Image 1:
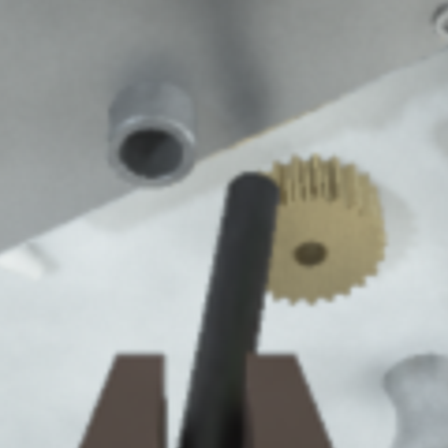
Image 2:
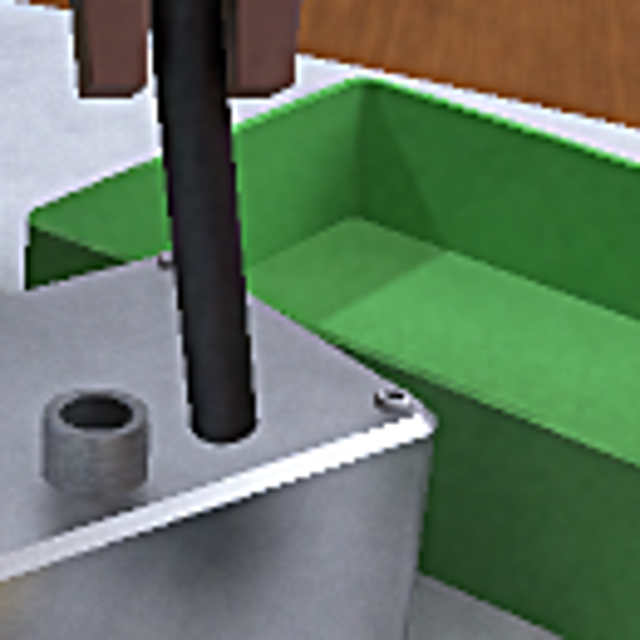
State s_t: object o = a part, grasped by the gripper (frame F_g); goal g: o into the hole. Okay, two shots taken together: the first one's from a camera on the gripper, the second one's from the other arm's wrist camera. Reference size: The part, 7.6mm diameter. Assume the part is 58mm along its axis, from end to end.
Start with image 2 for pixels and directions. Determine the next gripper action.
Tilt the part's tail end 8° to the right, pivoting on its tip. Shift the part 15 mm to the left and 4 mm further from the camera. Then slide it straight in.
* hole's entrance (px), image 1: (151, 155)
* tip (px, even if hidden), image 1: (253, 190)
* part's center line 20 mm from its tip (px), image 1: (236, 292)
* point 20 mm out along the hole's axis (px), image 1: (146, 258)
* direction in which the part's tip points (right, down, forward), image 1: [0.16, -0.79, 0.60]
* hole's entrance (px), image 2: (96, 411)
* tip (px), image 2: (224, 430)
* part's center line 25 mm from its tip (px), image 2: (205, 231)
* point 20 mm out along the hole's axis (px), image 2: (101, 254)
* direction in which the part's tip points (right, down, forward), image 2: [0.07, 0.80, 0.60]
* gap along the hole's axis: 1 mm
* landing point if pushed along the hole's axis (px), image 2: (224, 435)
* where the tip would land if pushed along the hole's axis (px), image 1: (253, 187)
